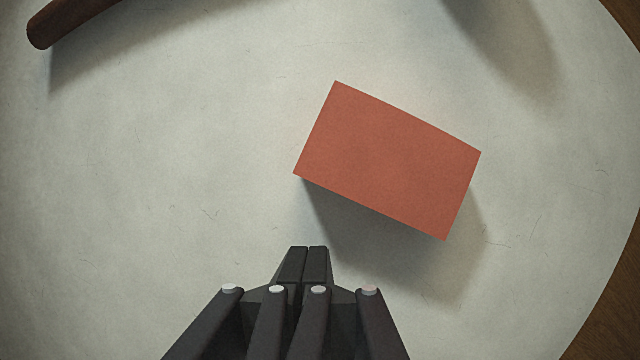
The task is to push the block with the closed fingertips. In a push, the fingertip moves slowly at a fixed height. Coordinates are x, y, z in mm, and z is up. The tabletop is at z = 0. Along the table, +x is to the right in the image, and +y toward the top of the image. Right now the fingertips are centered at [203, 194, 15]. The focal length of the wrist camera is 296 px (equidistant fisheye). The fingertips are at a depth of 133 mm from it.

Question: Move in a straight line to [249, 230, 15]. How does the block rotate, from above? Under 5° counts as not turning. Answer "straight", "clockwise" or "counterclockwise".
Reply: counterclockwise

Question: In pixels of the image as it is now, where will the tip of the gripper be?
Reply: [409, 193]

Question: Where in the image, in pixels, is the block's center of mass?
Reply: [387, 162]

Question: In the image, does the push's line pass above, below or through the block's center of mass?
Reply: Below it
